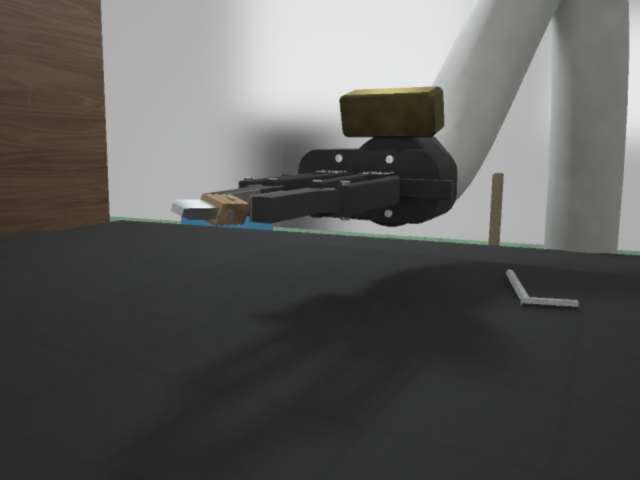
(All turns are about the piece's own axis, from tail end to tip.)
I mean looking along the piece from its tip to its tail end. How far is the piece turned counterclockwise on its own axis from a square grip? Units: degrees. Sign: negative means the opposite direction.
-18
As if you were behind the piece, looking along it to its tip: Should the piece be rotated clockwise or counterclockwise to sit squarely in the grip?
clockwise
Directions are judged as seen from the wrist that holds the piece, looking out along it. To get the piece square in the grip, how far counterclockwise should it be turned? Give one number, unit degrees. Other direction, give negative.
-18
